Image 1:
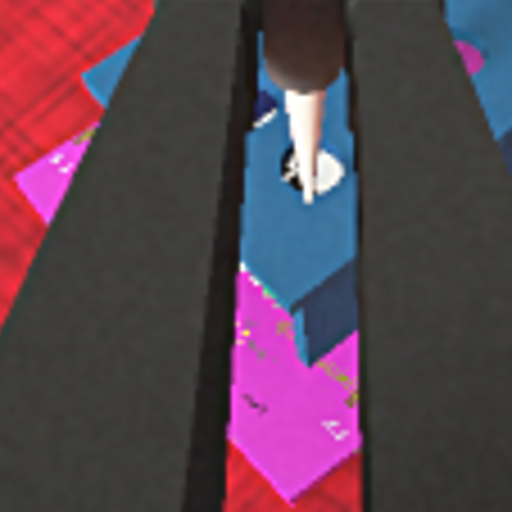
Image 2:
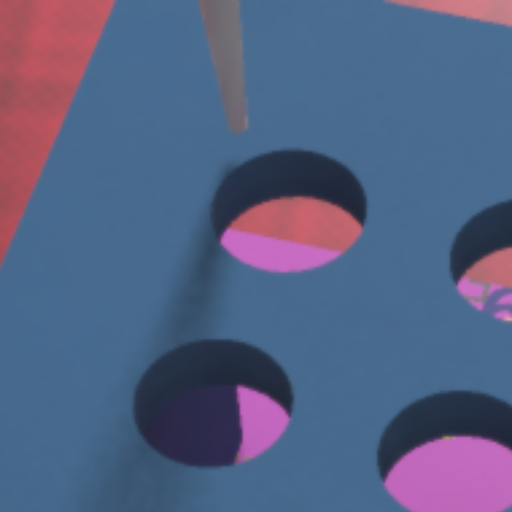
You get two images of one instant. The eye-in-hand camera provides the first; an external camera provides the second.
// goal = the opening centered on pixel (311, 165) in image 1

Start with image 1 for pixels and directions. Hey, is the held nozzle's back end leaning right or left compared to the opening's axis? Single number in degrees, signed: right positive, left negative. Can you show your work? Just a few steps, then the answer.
Lower end at [309, 197]
50 mm back along its center line: [303, 43]
If it were straight, that would be at [297, 29]
The difference has a component of 5.5 px right
At about 8.56 px/mm, that's 5.5 / 8.56 = 0.6 mm
Its back end leans asin(0.6 / 50) = 1° that way, so its lower end points left
=> 1

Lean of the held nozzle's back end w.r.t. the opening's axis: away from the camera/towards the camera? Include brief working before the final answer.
If it were straight, the held nozzle would be seen about 24° from end-on
It's seen about 22° from end-on
Its back end leans 24 - 22 = 2° towards the camera, so its lower end points away from the camera
=> towards

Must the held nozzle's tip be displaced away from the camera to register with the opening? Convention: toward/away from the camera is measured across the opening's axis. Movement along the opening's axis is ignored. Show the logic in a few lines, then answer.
Image 1: lower end at [309, 197], opening at [311, 165]
Image 2: lower end at [238, 125], opening at [288, 210]
Let g be the gap along the axis, d the offset away from image 1's camera, and s the offset to the right in image 1
s ≈ -0.7 mm
In image 1 it looks -4.9 mm out along the axis: 0.43 g + 0.9 d = -4.9
In image 2 it looks 5.3 mm out along the axis: 0.64 g - 0.66 d - 0.4 s = 5.3
Solving: g = 1.5 mm, d = -6.2 mm
=> yes

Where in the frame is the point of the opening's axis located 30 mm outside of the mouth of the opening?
[305, 71]

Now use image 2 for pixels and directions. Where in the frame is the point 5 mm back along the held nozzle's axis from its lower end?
[229, 69]

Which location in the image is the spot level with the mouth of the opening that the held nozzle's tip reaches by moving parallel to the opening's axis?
[239, 142]

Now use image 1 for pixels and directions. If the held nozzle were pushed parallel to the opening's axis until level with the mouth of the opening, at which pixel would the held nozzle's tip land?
[309, 201]
